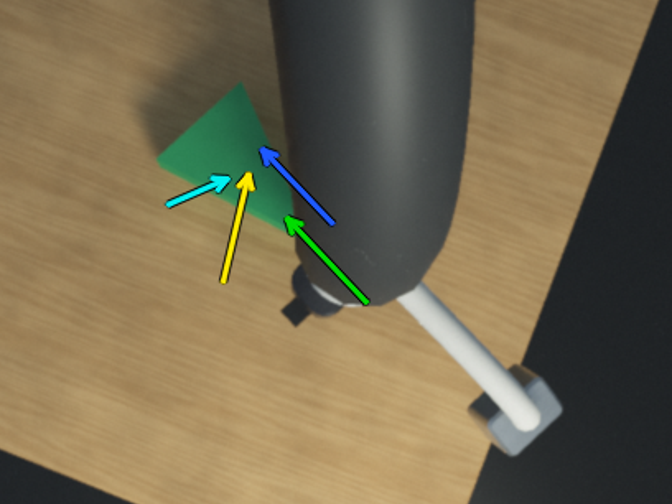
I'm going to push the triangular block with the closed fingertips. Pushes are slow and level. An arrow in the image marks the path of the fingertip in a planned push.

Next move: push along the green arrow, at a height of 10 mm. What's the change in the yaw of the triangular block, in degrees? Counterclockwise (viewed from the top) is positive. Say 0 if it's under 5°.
0
